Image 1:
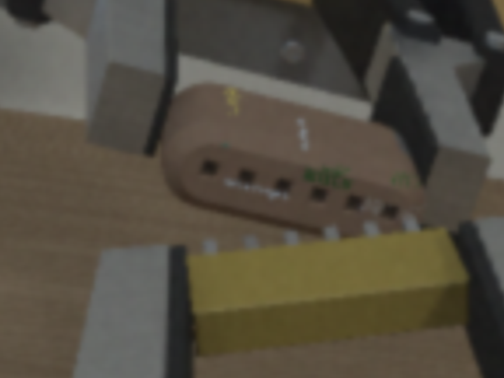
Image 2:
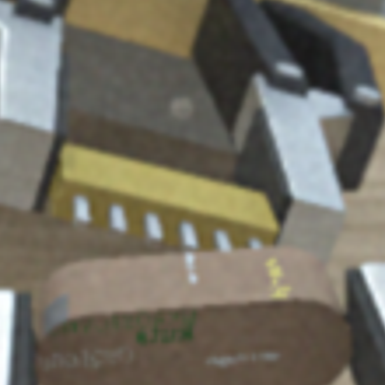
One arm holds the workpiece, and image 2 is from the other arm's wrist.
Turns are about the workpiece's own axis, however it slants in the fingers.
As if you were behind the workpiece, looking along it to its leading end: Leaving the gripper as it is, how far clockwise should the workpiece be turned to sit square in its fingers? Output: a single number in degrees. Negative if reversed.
0

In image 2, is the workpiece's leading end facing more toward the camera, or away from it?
toward
